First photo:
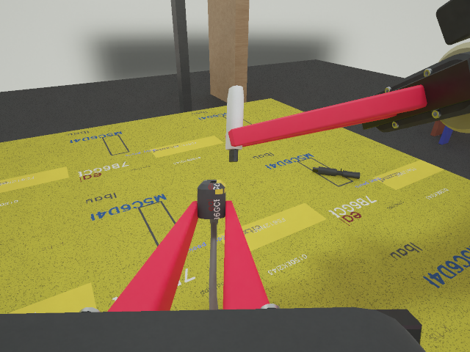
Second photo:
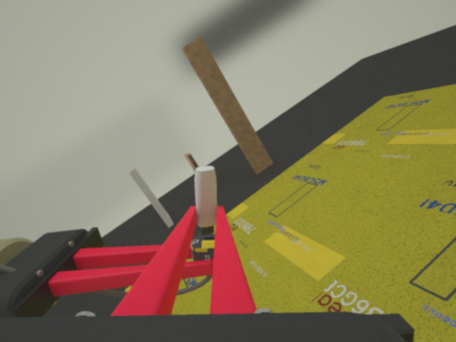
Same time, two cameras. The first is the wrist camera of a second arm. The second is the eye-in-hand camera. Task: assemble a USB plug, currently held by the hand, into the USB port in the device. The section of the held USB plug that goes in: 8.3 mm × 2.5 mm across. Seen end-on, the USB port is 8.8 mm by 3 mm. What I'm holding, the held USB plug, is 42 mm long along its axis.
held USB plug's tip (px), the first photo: (233, 162)
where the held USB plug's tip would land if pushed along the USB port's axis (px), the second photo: (209, 249)
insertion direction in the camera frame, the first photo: [0.01, 0.99, 0.10]
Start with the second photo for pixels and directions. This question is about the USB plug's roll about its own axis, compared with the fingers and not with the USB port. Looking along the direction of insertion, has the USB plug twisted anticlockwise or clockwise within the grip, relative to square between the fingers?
anticlockwise
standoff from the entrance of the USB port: 1.10 cm
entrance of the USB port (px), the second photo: (210, 238)
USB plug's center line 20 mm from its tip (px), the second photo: (206, 203)
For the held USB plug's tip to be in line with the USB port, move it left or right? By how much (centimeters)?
0.14 cm right
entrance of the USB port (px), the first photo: (213, 181)
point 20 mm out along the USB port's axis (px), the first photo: (212, 146)
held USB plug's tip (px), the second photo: (207, 233)
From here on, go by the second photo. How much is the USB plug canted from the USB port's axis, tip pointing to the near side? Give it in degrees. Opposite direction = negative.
-4
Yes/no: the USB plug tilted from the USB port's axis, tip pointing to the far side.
yes
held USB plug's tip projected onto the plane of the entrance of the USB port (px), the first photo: (233, 181)
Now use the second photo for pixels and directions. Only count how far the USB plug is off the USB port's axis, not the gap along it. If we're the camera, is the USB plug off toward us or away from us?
toward us
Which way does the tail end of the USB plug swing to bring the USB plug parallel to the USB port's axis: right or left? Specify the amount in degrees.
5° left
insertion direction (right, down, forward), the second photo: [0.11, 0.94, 0.34]
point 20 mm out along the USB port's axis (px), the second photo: (206, 211)
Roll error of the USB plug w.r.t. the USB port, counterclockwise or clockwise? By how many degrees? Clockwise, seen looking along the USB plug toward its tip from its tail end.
25° counterclockwise
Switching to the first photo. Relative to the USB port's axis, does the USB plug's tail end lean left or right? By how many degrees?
3° right
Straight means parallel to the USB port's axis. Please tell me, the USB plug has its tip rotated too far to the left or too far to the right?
Too far to the left.
